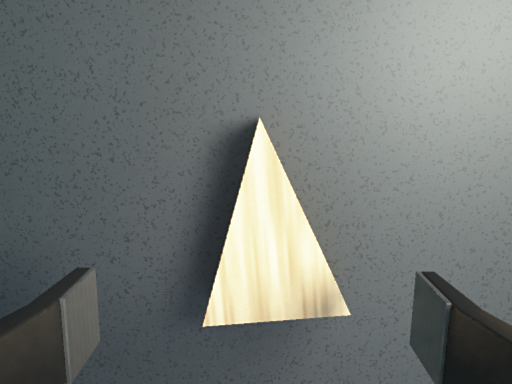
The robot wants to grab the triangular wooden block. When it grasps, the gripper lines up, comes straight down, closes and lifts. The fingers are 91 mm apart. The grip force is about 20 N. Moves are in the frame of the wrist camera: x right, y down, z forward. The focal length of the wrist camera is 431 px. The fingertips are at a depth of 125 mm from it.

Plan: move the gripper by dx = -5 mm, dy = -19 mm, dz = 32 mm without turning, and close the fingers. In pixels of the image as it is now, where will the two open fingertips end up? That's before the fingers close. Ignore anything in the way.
(115, 228) and (365, 231)

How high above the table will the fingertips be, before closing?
14 mm

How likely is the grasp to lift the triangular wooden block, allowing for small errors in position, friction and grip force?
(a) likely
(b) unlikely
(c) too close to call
a

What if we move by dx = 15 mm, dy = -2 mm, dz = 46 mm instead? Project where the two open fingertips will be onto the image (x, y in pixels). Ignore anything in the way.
(178, 269) and (407, 271)
